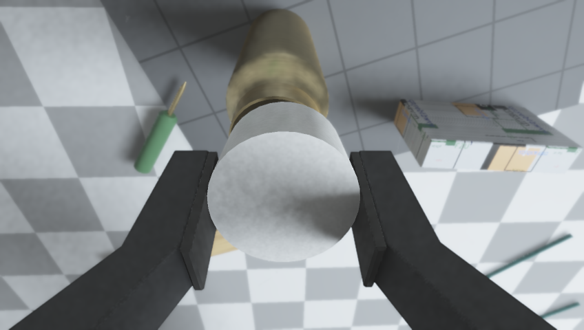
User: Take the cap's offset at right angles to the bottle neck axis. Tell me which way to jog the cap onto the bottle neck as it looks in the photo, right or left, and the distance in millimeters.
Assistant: Left, 2 millimeters
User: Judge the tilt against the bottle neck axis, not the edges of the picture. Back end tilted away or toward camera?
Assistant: toward
